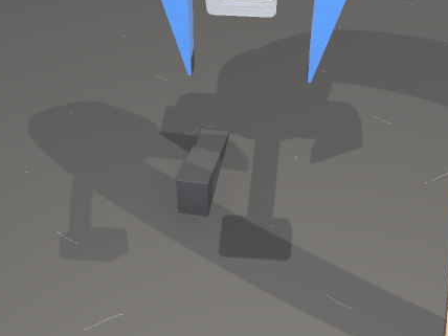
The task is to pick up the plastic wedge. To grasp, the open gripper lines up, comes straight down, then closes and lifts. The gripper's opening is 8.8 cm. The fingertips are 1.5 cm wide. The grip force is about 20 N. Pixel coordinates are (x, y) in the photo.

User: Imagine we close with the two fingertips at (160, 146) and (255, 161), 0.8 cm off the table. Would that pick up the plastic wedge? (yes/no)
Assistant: yes
